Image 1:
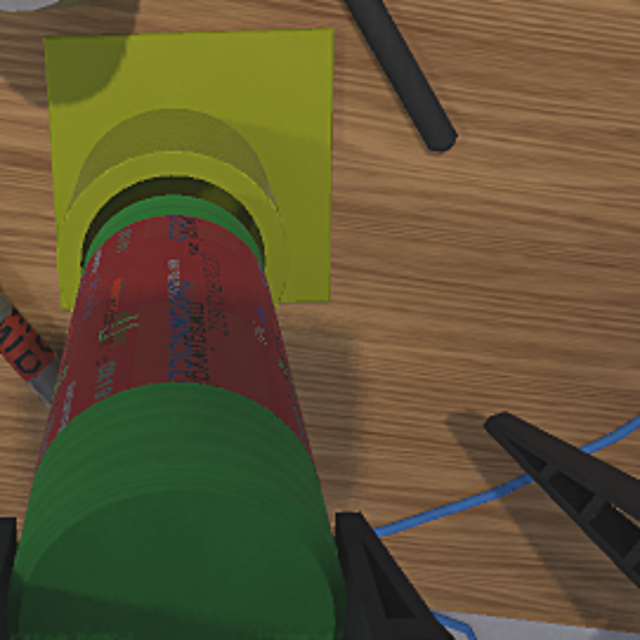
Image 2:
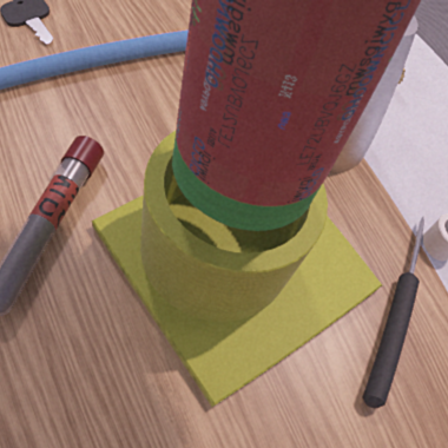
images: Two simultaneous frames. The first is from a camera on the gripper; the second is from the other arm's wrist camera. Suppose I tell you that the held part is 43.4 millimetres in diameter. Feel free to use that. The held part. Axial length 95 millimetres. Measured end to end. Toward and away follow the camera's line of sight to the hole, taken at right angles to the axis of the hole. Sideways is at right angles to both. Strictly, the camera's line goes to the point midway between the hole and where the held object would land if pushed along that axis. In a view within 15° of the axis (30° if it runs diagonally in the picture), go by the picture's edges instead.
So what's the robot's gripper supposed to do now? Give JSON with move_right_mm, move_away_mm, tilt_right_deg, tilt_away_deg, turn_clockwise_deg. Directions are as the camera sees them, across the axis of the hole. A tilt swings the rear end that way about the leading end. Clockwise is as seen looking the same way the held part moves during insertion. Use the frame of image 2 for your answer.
{"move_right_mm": -0.2, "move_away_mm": -0.2, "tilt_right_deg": 0, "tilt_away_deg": 0, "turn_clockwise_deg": 0}
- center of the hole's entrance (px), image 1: [173, 263]
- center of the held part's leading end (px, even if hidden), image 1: [173, 276]
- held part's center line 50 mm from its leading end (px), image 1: [174, 404]
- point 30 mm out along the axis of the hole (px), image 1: [173, 325]
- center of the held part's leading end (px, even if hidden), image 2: [244, 170]
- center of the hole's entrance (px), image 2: [238, 186]
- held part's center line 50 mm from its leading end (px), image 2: [288, 36]
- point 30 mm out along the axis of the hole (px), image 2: [260, 120]
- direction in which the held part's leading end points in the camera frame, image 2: [-0.03, 0.40, 0.92]
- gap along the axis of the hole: 8.0 mm
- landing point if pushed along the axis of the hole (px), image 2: [239, 185]
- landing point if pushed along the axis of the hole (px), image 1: [173, 262]
